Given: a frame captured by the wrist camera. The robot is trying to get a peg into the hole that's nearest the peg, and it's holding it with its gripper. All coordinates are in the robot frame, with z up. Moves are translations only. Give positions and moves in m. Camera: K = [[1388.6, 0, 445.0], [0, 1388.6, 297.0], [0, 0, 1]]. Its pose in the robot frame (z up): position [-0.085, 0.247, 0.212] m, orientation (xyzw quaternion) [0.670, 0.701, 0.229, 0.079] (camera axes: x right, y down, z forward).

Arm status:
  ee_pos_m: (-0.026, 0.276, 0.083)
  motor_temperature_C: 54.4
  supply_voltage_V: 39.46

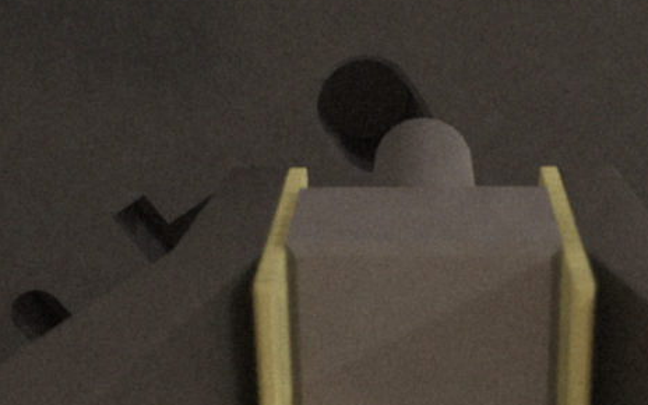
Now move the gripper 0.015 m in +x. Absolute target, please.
(-0.011, 0.276, 0.083)
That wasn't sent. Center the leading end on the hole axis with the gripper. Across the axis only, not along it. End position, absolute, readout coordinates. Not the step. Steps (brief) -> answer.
Now at (-0.026, 0.276, 0.083)
Move by (0.002, -0.001, 0.000)
x: -0.026 + 0.002 = -0.024
y: 0.276 - 0.001 = 0.275
z: 0.083 + 0.000 = 0.083
=> (-0.024, 0.275, 0.083)
